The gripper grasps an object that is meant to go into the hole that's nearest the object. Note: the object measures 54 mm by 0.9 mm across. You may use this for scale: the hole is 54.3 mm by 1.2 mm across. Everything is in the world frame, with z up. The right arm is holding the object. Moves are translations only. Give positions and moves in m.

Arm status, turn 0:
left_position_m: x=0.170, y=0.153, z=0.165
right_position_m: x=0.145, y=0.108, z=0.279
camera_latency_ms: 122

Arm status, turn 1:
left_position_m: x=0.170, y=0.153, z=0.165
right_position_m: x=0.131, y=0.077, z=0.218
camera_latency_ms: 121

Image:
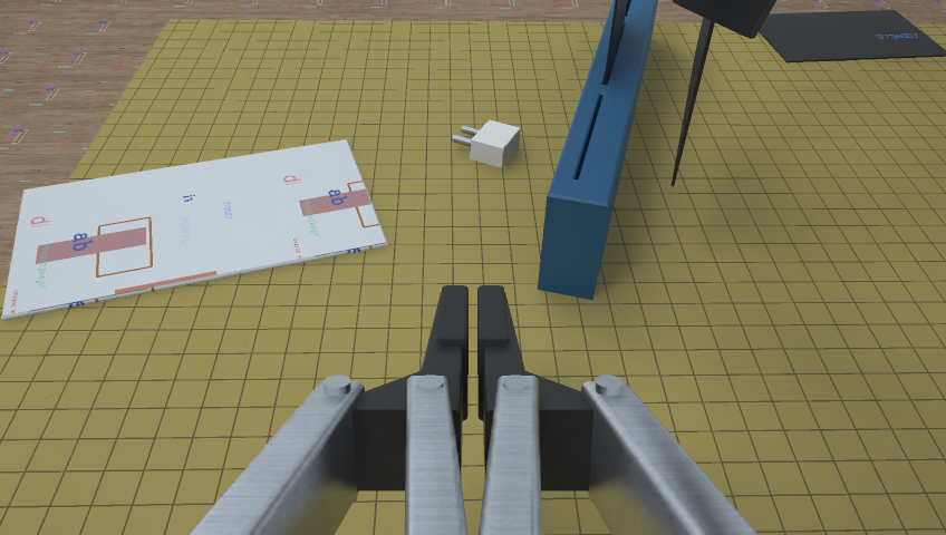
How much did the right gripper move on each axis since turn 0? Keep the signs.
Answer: x=-0.014, y=-0.031, z=-0.061
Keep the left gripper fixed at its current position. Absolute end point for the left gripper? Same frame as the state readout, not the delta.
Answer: x=0.170, y=0.153, z=0.165
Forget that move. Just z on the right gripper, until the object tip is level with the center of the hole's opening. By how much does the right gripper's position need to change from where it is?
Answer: x=0.000, y=0.000, z=-0.011
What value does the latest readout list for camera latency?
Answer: 121 ms
